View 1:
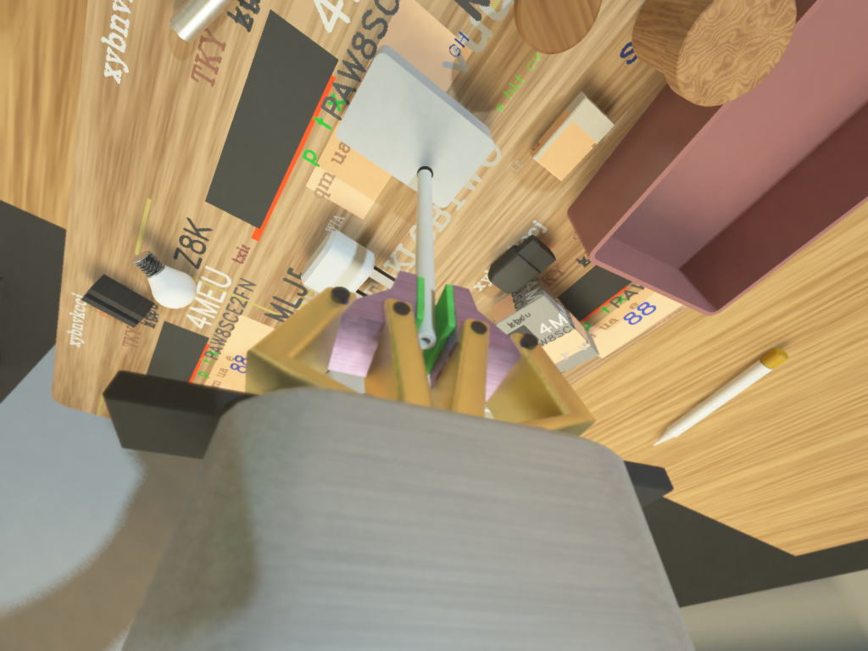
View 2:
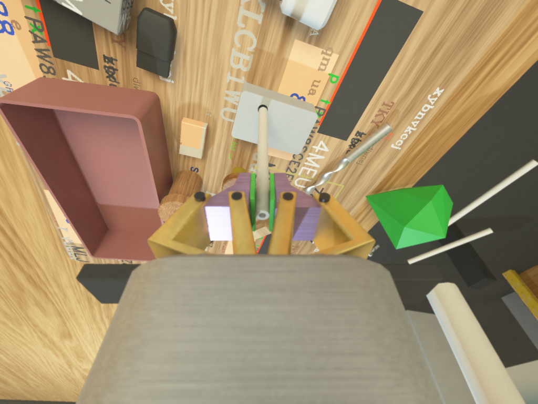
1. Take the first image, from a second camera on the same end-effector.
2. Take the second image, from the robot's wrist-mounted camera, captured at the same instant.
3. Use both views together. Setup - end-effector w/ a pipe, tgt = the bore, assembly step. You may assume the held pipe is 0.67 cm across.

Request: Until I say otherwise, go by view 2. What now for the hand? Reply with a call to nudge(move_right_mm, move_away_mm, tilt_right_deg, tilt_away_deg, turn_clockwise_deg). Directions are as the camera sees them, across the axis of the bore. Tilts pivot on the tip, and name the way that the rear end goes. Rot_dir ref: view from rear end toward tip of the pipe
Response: nudge(-0.2, -0.1, 0, 0, 0)
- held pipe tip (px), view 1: (424, 176)
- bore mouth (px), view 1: (425, 174)
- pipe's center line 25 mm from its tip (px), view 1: (424, 200)
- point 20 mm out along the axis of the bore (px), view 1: (425, 192)
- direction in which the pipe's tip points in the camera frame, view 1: [-0.01, -0.69, 0.73]
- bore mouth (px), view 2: (262, 109)
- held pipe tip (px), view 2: (263, 111)
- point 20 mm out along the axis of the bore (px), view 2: (262, 121)
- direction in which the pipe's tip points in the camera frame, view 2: [-0.01, -0.69, 0.72]
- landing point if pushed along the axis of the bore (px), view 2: (263, 109)
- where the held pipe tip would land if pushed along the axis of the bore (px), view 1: (424, 173)
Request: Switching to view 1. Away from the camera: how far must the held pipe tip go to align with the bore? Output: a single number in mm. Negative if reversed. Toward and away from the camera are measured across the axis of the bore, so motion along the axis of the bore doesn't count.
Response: 0
